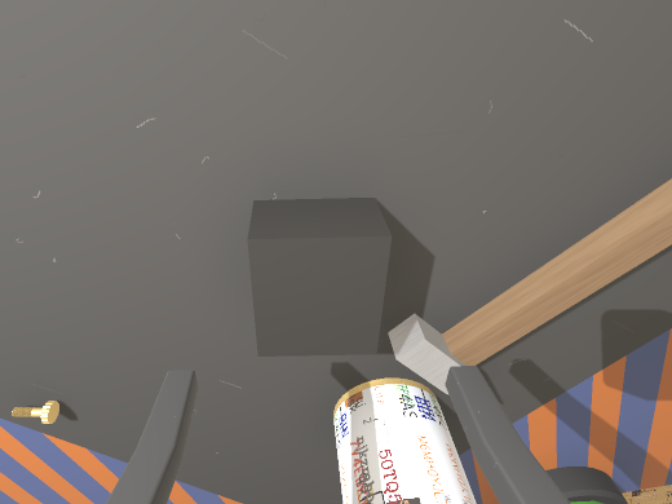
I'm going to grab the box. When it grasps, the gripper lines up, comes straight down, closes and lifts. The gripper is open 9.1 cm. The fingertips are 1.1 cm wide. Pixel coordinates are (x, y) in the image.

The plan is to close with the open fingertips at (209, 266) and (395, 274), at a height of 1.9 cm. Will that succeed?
Yes.
